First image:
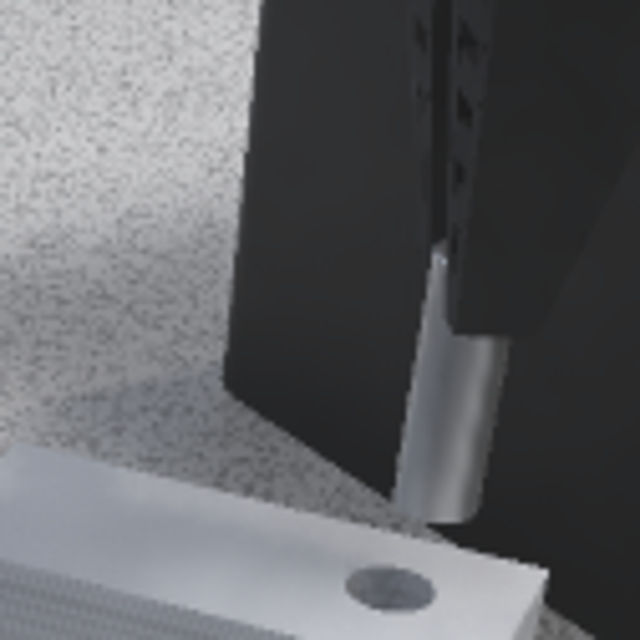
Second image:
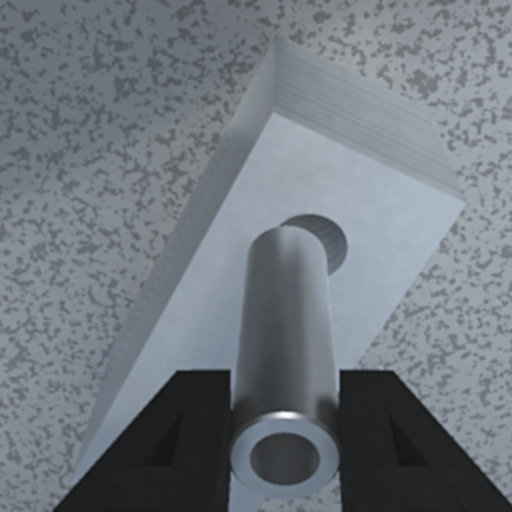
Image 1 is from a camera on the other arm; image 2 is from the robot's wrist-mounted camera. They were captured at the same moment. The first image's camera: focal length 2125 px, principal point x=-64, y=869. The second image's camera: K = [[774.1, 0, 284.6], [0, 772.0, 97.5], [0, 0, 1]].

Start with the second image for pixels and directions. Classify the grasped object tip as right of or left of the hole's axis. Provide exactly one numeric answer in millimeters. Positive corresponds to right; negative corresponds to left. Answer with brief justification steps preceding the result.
Tip at x=286, y=260, hole at x=308, y=247
Gap along the axis ≈ 7.9 mm
Pushed straight in, it lands at x=286, y=219
Its miss has a component of 21.4 px left
Scale that way ≈ 9.12 px/mm
Offset = 21.4 / 9.12 = 2.3 mm
Answer: -2.3
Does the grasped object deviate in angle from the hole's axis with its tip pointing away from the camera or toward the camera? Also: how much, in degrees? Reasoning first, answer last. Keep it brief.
If it were straight, the grasped object would be seen about 33° from end-on
It's seen about 33° from end-on
Its tail end leans 33 - 33 = 0°
Answer: 0 deg
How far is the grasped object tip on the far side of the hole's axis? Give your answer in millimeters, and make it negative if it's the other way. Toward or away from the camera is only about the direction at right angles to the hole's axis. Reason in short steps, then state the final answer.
The second image: tip at x=286, y=260, hole at x=308, y=247
The first image: tip at x=435, y=504, hole at x=390, y=589
Let g be the gap along the axis, d the offset away from the second image's camera, and s the offset to the right in the second image
s ≈ -2.3 mm
In the second image it looks 1.2 mm out along the axis: 0.54 g + 0.84 d + 0.02 s = 1.2
In the first image it looks 8.5 mm out along the axis: 0.87 g - 0.13 d - 0.48 s = 8.5
Solving: g = 8.0 mm, d = -3.6 mm
Answer: -3.6
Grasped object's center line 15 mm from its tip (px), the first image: x=461, y=356
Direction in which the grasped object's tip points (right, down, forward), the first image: [-0.02, 0.79, 0.61]
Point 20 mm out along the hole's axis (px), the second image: x=314, y=374
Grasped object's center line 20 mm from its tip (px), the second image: x=285, y=408
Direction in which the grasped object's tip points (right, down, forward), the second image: [0.01, -0.36, 0.93]
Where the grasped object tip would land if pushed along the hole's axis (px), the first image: x=422, y=576
